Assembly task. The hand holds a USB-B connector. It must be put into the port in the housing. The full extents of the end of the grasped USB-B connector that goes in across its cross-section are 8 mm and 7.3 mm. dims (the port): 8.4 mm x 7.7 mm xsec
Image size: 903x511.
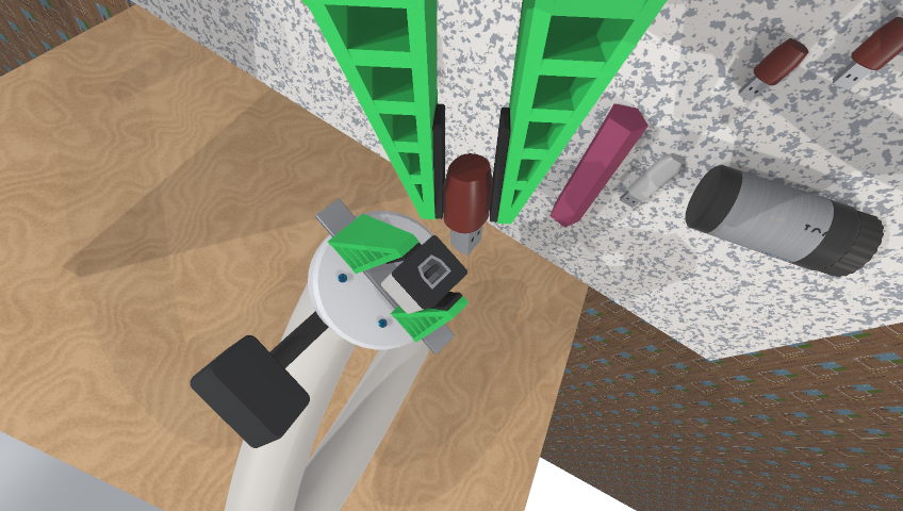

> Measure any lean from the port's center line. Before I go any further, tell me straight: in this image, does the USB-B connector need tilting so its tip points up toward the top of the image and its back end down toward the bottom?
Yes
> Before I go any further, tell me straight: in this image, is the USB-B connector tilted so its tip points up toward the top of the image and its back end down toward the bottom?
No
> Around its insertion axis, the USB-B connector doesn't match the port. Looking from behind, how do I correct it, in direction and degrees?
Clockwise by 7°
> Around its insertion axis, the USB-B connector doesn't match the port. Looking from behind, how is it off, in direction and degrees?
Counter-clockwise by 7°
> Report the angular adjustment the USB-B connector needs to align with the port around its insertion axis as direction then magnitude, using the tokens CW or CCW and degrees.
CW 7
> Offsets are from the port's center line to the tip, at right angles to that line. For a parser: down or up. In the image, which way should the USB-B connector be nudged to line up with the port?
down
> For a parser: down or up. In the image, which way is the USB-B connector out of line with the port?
up
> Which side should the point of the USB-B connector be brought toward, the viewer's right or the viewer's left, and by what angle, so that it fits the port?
The viewer's left, 15°
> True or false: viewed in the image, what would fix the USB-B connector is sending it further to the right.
False
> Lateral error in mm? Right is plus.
2.2 mm
